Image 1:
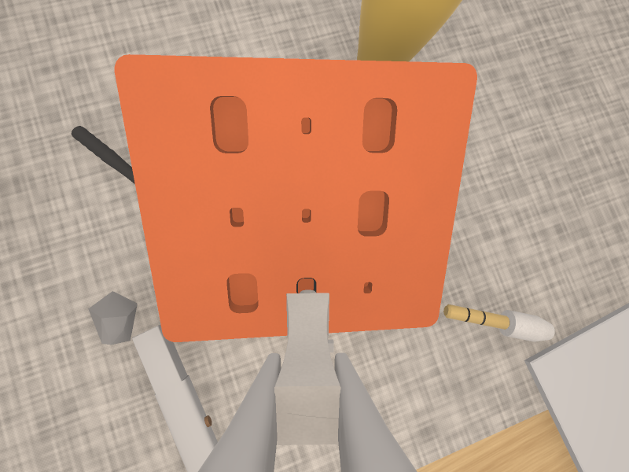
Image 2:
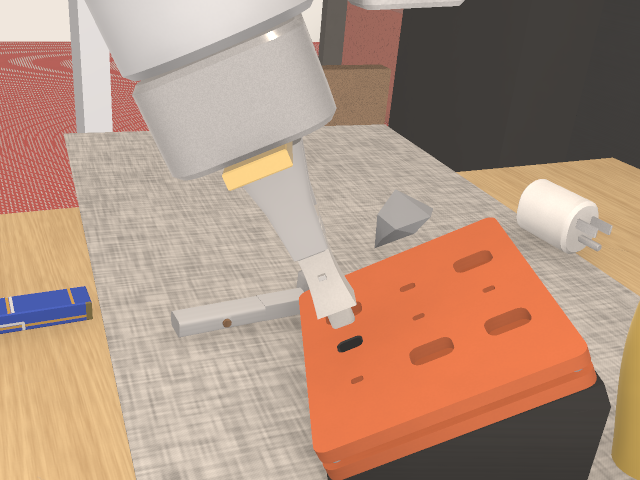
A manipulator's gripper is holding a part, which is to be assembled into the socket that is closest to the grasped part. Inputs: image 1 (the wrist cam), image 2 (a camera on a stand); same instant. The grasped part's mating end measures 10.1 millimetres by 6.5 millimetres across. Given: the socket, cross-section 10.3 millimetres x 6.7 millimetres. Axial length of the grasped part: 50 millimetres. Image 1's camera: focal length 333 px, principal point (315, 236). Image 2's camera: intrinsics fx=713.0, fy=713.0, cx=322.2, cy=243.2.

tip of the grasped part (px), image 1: (308, 301)
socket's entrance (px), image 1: (306, 290)
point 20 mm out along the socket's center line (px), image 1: (311, 320)
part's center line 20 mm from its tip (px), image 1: (307, 335)
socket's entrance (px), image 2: (349, 343)
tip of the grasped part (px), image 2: (343, 322)
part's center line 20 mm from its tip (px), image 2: (326, 281)
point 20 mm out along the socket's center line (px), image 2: (331, 307)
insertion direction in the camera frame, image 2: [0.39, 0.81, 0.43]
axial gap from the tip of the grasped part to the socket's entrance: 10.8 mm
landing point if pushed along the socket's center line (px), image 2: (353, 342)
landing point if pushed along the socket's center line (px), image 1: (305, 287)
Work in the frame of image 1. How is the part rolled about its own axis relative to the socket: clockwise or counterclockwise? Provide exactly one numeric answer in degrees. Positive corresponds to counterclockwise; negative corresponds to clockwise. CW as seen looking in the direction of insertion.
0.0
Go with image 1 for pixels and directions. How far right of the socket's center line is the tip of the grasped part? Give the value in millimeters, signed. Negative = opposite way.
-0.1
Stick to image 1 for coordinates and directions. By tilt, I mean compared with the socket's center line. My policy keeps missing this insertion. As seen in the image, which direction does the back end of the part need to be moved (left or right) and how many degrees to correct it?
Right, 4.8 degrees
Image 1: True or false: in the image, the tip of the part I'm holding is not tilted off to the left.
True
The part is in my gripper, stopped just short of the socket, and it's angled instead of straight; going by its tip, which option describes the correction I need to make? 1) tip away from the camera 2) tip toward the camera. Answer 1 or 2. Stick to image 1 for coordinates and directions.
2
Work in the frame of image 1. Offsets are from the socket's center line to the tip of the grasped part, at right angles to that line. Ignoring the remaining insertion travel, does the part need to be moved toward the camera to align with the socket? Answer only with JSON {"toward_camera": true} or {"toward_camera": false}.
{"toward_camera": false}
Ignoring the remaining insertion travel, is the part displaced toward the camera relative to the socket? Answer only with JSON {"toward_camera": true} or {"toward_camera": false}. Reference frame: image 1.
{"toward_camera": true}
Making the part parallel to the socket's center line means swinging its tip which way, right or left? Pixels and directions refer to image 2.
right
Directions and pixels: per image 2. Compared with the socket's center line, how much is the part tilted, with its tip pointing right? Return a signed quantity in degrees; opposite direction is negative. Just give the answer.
-2.3
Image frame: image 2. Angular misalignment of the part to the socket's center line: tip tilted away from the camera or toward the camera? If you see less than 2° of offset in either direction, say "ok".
toward
